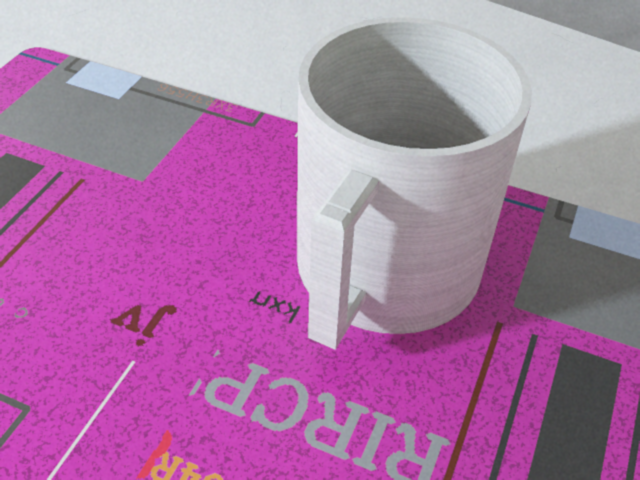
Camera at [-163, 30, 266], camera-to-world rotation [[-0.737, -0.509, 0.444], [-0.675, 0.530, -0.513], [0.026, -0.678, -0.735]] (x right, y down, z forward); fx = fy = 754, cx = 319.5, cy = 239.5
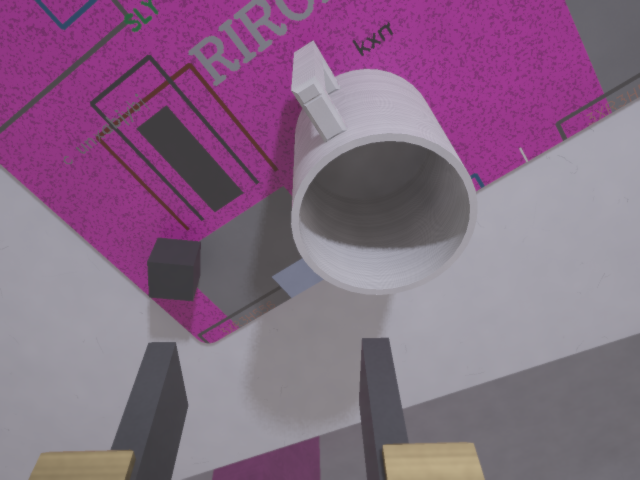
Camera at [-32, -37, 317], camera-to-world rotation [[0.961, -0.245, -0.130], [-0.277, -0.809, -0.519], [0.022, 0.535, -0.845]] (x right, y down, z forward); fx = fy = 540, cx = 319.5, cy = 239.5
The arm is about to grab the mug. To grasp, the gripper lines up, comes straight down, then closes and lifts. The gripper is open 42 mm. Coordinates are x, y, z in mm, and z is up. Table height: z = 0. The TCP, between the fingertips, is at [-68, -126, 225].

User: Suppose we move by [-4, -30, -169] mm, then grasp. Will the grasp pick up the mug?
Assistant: Yes.
